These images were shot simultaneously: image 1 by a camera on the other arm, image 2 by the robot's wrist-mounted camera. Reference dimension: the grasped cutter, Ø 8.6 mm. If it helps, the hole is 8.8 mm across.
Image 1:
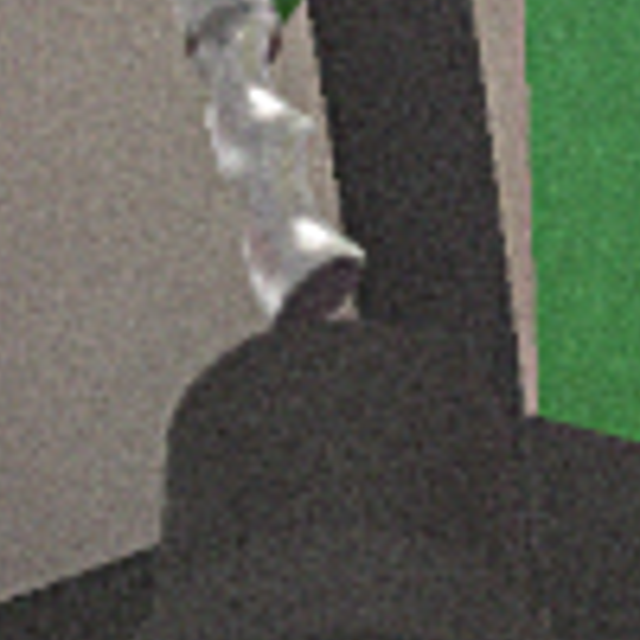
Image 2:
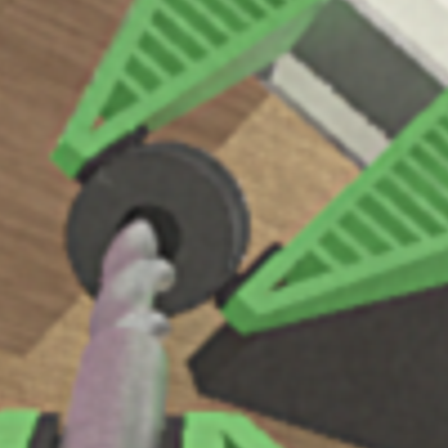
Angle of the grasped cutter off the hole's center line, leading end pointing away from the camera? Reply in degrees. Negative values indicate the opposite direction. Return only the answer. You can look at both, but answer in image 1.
-5
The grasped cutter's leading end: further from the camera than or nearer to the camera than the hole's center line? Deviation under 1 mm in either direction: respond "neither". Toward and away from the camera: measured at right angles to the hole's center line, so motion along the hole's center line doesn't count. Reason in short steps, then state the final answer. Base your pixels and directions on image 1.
Leading end at (316, 296), hole at (339, 453)
Gap along the axis ≈ 17.8 mm
Pushed straight in, it lands at (318, 456)
Its miss has a component of 2.6 px further from the camera
Scale that way ≈ 11.75 px/mm
Offset = 2.6 / 11.75 = 0.2 mm
Final answer: neither
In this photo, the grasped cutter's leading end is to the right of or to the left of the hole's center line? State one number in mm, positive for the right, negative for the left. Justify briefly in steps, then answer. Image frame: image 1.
Leading end at (316, 296), hole at (339, 453)
Gap along the axis ≈ 17.8 mm
Pushed straight in, it lands at (318, 456)
Its miss has a component of 20.8 px to the left
Scale that way ≈ 15.3 px/mm
Offset = 20.8 / 15.3 = 1.4 mm
Final answer: -1.4
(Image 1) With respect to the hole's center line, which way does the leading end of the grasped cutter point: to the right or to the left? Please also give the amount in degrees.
Right, 9°
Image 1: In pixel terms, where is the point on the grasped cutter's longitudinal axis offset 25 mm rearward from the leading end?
(266, 141)
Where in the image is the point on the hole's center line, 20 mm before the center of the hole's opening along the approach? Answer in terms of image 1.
(335, 275)
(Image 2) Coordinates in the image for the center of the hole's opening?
(148, 237)
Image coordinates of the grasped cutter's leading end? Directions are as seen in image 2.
(142, 254)
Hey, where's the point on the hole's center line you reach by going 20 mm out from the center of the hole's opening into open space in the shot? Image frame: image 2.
(133, 246)
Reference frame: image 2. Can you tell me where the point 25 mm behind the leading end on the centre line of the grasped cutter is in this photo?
(133, 310)
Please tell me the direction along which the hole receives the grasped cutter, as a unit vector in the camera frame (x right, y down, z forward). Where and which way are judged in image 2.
[0.07, -0.04, 1.00]
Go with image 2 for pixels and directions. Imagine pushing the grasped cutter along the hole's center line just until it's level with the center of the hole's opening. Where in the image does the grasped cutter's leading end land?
(155, 245)
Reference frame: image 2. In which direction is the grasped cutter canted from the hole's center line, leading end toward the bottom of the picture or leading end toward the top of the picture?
Up
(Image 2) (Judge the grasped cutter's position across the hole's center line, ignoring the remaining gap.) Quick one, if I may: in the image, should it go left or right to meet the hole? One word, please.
left
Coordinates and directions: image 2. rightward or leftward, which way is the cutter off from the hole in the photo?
rightward
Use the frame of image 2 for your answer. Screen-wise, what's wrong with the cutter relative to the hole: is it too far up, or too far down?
It's too far down on the screen.
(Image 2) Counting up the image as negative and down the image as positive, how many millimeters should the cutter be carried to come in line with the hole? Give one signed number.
-1.1 mm
